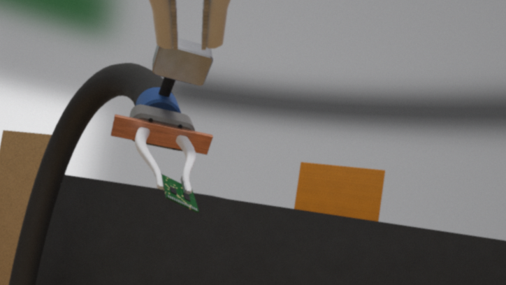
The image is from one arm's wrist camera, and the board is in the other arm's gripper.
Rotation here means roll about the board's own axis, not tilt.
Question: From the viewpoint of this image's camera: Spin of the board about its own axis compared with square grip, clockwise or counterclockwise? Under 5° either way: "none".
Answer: clockwise
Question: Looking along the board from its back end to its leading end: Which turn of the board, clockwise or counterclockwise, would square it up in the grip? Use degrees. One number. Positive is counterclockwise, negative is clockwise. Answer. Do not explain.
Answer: -18
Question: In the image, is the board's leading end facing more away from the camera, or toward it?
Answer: toward
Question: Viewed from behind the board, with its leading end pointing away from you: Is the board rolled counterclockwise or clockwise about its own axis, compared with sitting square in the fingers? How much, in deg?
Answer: counterclockwise, 18°
